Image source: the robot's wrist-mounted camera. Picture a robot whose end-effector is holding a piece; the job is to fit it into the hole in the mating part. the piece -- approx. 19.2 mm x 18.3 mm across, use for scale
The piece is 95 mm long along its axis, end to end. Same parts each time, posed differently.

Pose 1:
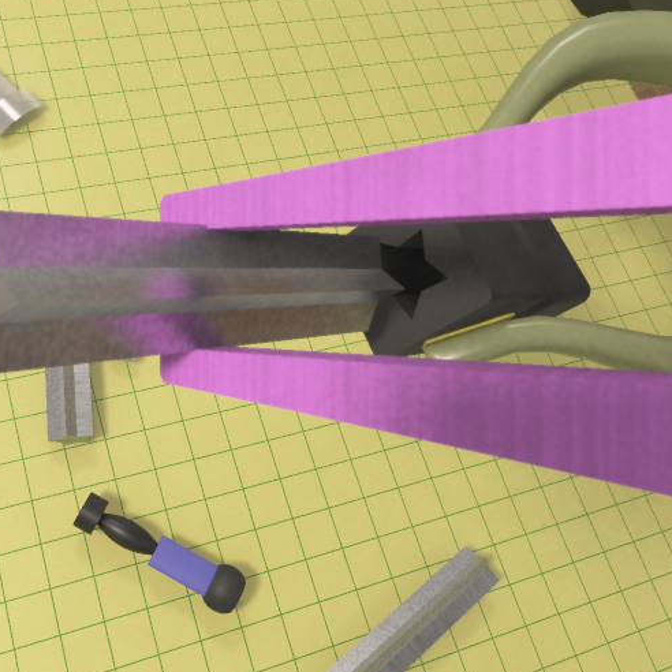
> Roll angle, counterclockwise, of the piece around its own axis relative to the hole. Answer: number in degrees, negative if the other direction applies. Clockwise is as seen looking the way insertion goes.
-1.2

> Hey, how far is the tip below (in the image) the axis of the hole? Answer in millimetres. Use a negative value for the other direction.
2

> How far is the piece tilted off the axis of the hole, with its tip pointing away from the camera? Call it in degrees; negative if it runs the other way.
0.2

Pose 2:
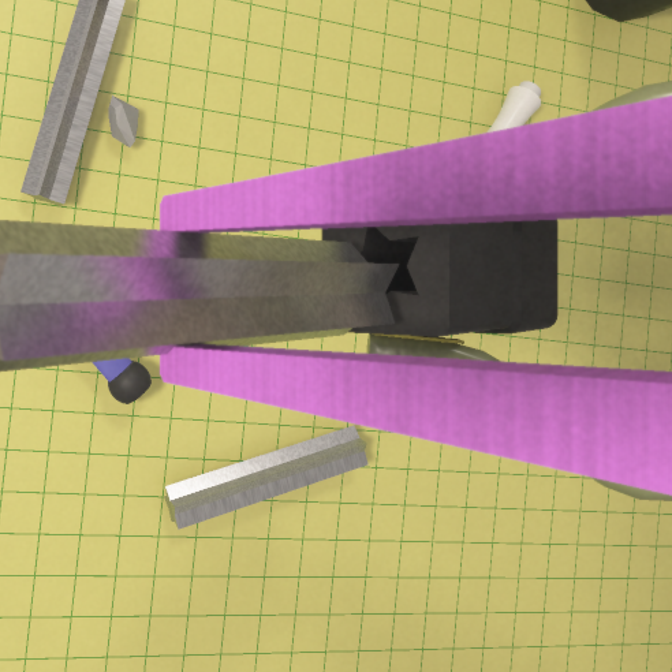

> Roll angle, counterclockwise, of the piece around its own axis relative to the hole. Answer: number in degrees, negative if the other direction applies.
-4.6

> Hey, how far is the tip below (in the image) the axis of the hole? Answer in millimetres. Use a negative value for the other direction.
5

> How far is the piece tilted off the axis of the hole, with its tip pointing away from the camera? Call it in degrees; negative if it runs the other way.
0.0

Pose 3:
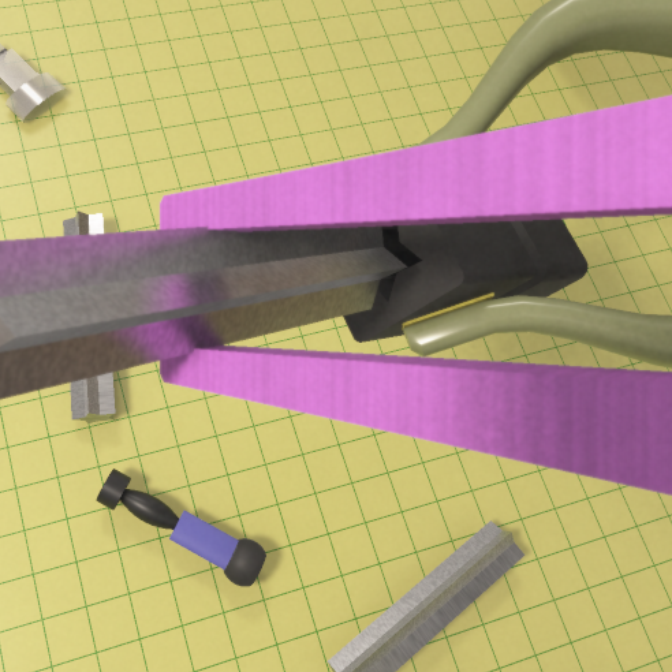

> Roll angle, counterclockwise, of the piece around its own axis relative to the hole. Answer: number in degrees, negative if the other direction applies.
-2.1

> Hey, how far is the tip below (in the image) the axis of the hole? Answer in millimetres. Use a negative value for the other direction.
1

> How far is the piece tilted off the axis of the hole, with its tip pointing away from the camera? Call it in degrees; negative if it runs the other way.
3.3

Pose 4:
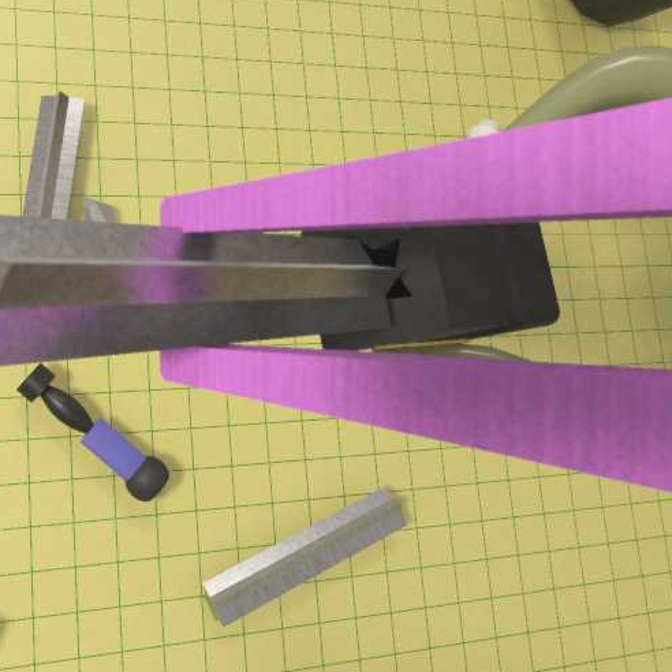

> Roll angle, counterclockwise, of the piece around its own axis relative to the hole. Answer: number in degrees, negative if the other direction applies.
-25.5

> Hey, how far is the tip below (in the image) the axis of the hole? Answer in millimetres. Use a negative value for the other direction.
3

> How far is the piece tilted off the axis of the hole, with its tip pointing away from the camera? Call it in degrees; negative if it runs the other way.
-0.2

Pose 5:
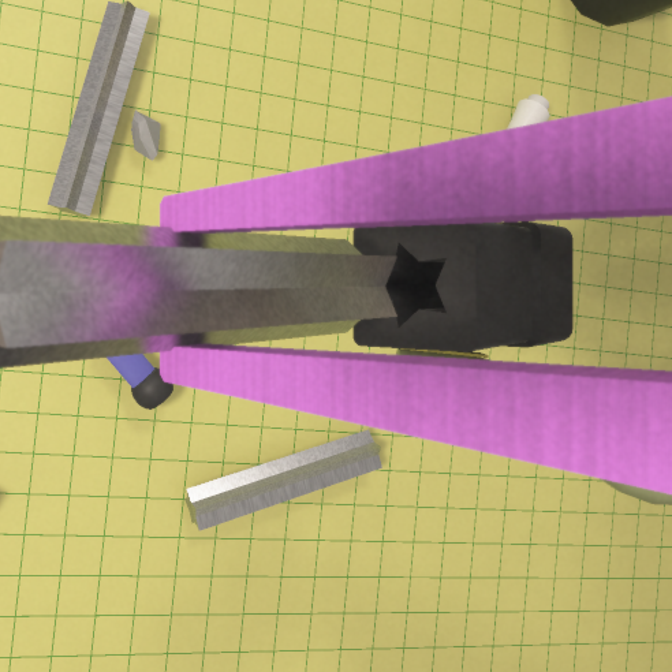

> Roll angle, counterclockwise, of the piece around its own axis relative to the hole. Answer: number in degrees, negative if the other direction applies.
0.0

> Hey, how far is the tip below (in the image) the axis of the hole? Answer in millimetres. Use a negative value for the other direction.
0

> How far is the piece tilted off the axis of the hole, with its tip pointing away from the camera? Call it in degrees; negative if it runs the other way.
0.0

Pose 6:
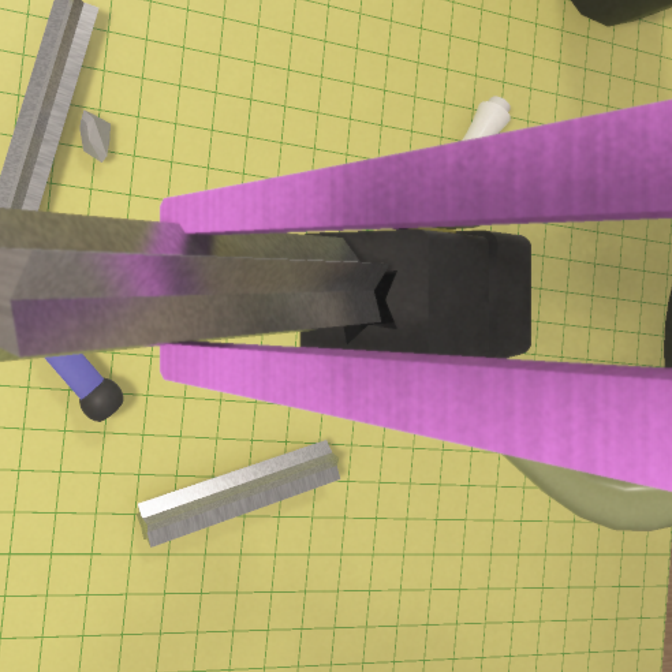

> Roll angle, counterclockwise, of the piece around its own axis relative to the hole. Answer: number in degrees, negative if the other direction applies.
-9.3

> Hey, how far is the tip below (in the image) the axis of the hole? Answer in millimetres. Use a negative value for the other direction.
-3

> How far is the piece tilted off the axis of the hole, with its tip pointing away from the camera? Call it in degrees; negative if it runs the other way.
0.9

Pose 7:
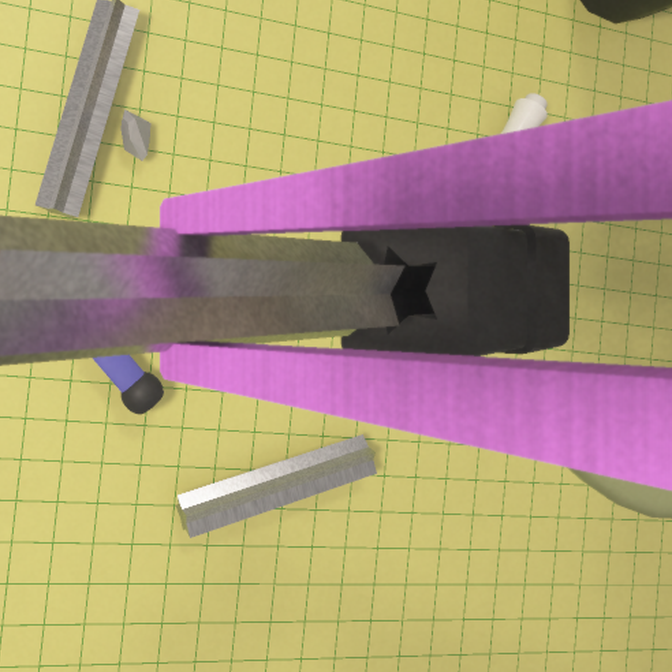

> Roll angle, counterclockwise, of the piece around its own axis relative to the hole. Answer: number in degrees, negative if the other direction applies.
-5.8

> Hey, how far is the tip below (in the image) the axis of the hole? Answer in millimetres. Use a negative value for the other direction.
0

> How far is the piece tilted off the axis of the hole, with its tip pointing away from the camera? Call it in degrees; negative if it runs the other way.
-1.4

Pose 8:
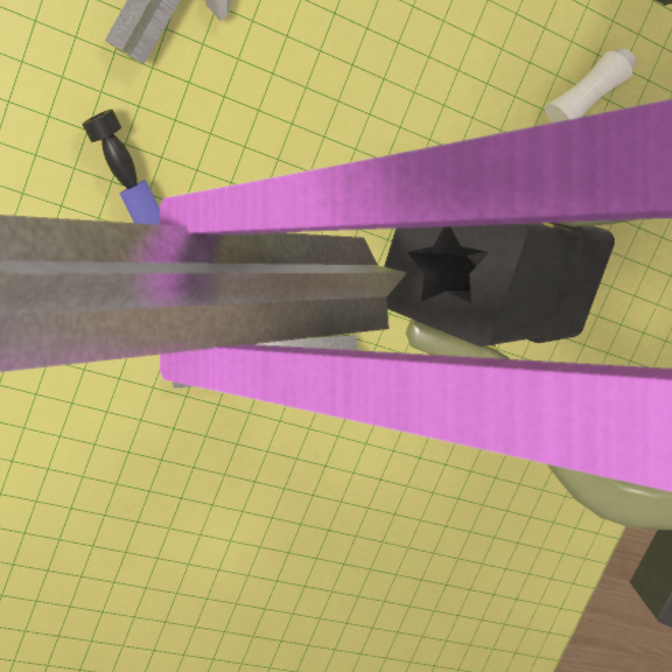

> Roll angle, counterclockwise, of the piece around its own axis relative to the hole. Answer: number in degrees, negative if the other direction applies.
-0.3

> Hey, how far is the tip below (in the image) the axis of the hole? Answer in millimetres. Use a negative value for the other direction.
5

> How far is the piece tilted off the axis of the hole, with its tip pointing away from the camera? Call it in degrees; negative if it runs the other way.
-0.5
